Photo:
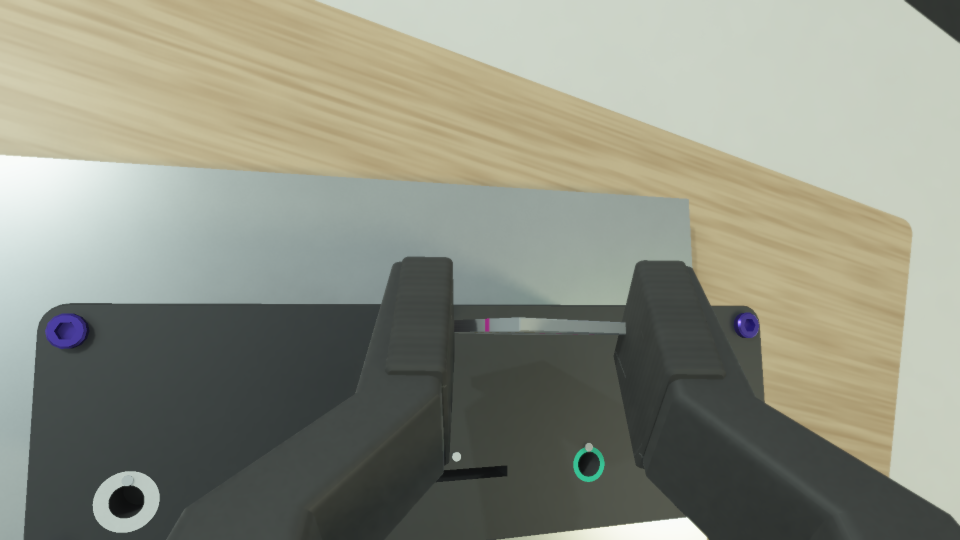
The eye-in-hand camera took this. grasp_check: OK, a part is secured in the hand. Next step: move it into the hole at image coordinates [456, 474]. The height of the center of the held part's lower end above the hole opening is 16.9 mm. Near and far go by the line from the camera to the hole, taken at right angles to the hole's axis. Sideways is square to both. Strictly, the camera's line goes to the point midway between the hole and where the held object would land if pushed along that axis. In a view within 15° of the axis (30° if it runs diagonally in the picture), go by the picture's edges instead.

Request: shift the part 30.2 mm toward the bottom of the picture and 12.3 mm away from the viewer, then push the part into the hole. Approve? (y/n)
No. Swing the part's tail end 5° toward the bottom of the picture and 16° toward the viewer, pivoting on its leading end. Then make that move, and push it straight in.
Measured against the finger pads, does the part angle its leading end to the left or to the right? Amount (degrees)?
Left, 33°
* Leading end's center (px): [472, 328]
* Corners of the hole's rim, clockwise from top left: [403, 473], [507, 465], [507, 476], [403, 485]
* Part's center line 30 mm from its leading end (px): [570, 326]
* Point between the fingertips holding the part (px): [538, 310]
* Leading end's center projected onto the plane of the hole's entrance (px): [452, 330]
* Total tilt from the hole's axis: 17°
